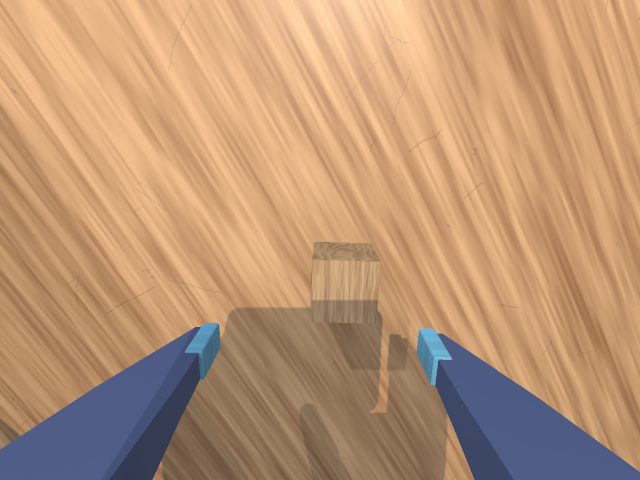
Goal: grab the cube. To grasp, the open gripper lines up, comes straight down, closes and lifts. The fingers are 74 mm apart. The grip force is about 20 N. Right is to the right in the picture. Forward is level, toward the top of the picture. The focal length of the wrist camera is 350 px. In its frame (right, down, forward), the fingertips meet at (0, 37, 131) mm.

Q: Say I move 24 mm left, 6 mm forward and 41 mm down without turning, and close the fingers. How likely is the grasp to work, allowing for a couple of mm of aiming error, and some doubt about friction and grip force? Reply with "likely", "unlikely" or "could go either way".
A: unlikely

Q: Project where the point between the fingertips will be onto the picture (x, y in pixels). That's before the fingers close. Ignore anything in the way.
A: (270, 282)

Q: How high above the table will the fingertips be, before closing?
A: 7 mm
